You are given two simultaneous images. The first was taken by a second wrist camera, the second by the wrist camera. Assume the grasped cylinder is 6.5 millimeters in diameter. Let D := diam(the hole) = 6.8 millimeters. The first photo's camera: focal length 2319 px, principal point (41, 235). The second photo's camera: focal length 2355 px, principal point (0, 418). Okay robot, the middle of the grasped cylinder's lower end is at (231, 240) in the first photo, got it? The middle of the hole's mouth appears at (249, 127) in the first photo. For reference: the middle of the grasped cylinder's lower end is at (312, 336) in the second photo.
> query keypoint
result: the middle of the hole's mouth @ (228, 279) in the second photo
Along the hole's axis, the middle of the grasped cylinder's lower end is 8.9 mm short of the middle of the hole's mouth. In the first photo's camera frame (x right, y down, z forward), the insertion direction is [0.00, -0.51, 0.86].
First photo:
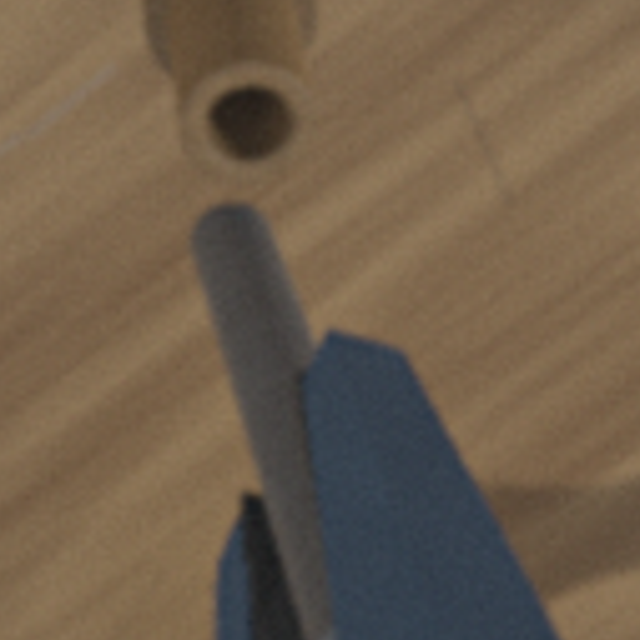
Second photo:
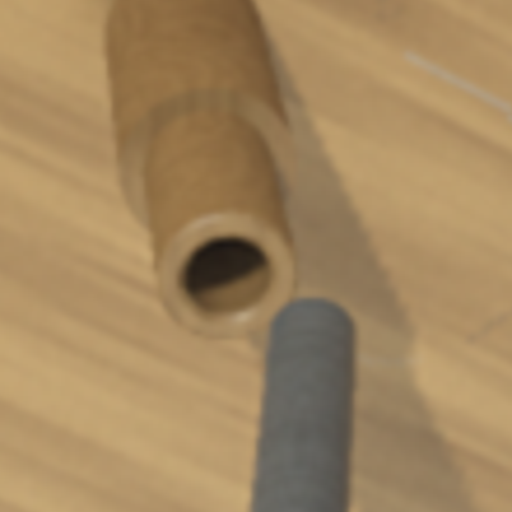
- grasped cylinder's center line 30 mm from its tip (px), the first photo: (293, 420)
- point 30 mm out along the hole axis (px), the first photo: (284, 336)
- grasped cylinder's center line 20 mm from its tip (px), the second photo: (301, 478)
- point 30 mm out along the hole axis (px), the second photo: (267, 490)
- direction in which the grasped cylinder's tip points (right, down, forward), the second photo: [0.15, -0.50, 0.85]
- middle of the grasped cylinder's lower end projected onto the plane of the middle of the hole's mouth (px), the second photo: (298, 280)
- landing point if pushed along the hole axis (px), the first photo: (223, 183)
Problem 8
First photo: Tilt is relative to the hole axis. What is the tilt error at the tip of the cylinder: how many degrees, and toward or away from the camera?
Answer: 7.4° away from the camera
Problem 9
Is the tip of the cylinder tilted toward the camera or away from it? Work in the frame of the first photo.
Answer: away
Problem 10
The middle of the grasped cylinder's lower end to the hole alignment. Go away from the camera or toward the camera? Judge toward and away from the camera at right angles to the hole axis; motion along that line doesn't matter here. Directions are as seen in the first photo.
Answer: toward
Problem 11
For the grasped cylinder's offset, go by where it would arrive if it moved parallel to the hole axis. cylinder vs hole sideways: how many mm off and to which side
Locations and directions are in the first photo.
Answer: 2.7 mm, left
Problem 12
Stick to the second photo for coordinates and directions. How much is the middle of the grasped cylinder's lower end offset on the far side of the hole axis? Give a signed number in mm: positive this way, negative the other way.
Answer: 1.4
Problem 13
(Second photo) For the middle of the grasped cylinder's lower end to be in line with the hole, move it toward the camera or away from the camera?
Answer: toward
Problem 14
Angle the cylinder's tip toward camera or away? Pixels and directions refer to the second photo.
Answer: toward
